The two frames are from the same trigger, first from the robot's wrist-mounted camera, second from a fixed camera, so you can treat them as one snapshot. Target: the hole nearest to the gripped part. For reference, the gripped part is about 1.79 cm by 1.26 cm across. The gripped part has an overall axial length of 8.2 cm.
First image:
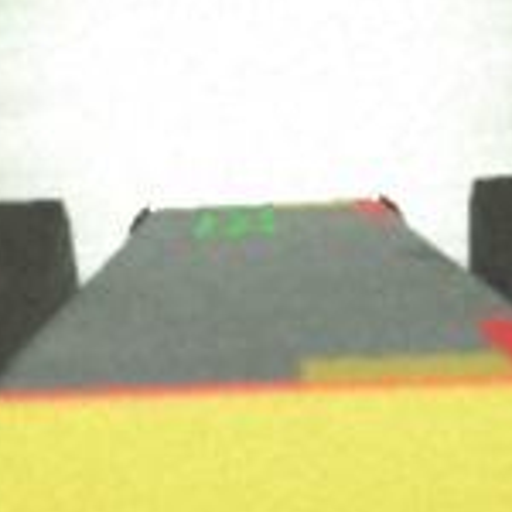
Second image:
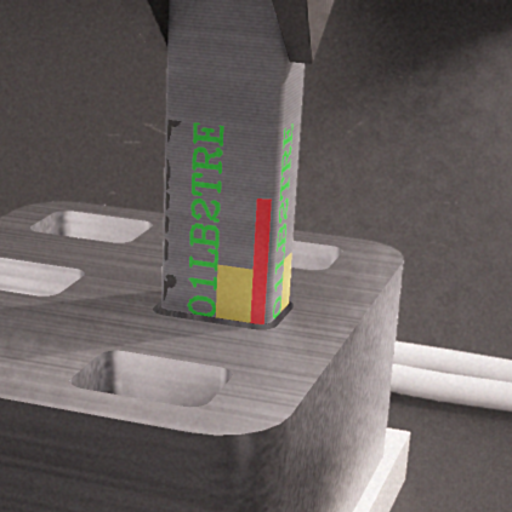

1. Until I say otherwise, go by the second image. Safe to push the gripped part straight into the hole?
Yes. It's lined up and straight, so slide it straight in.
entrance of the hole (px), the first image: (270, 298)
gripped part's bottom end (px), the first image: (270, 290)
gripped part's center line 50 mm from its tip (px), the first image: (281, 415)
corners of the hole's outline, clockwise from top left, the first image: (124, 201), (404, 187), (421, 398), (137, 408)
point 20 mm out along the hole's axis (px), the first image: (273, 337)
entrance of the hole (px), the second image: (224, 307)
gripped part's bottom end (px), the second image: (225, 304)
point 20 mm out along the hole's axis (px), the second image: (229, 182)
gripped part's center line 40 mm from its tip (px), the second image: (237, 44)
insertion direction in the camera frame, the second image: [-0.03, 0.90, 0.43]
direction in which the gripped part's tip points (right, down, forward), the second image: [-0.03, 0.90, 0.43]
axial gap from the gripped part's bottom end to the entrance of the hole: 0.2 mm
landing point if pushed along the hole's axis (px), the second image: (225, 305)
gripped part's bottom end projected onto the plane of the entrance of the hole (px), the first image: (270, 290)
